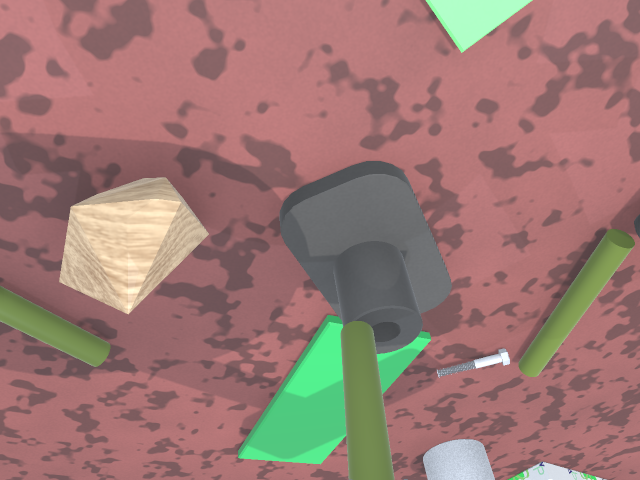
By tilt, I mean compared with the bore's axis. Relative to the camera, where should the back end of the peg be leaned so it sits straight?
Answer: Away from the camera
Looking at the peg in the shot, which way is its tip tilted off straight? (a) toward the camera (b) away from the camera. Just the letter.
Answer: b
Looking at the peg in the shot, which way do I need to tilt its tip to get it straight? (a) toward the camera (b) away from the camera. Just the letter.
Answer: a
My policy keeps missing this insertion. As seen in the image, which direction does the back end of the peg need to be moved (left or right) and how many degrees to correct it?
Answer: Right, 2.8 degrees
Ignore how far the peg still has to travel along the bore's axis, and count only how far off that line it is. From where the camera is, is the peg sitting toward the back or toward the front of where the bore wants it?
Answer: front
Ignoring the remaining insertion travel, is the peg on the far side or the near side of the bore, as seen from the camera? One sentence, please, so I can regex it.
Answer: It is on the near side.
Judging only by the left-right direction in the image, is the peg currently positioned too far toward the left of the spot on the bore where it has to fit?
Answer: Yes
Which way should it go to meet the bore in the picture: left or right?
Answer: Right
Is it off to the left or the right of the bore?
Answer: left
